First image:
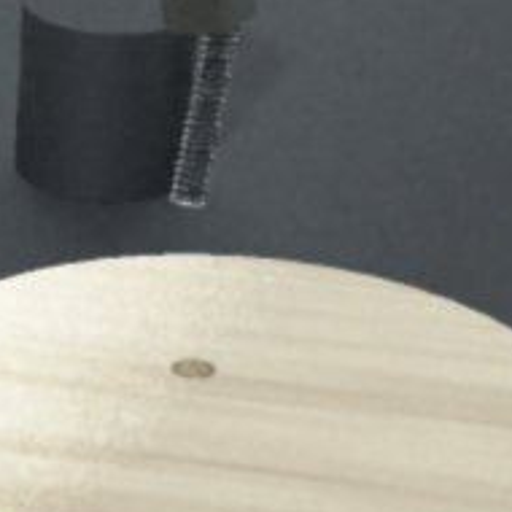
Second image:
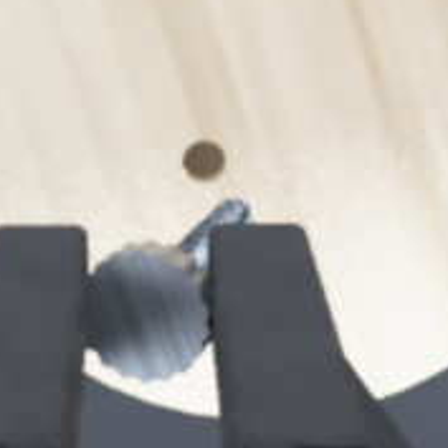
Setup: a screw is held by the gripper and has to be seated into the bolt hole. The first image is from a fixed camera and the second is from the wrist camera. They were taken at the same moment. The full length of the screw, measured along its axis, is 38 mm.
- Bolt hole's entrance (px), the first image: (193, 368)
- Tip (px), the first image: (186, 203)
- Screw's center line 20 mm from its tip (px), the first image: (216, 59)
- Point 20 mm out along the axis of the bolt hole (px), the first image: (202, 238)
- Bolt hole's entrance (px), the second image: (204, 161)
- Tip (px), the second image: (234, 216)
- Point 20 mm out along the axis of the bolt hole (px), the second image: (214, 192)
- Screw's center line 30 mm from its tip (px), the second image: (166, 290)
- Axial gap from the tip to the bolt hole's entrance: 25.6 mm
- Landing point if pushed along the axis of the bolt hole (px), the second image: (218, 173)
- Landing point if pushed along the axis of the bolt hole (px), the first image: (175, 371)

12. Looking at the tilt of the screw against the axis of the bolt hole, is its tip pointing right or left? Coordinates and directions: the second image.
Right

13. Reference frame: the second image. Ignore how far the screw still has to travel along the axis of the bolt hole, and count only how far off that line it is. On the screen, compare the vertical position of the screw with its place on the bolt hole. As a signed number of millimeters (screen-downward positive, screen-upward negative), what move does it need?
-1.7 mm

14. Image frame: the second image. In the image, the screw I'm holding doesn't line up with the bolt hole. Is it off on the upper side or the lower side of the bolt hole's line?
lower

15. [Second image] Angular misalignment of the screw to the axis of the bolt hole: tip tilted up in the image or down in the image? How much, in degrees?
Down, 0.1°

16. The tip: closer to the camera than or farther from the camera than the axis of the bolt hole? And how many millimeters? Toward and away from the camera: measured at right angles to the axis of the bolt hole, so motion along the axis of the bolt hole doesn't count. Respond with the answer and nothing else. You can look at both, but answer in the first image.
Closer, 1.2 mm

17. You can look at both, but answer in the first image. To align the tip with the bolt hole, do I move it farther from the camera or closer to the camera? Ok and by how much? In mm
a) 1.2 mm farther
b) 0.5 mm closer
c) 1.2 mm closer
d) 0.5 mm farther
a
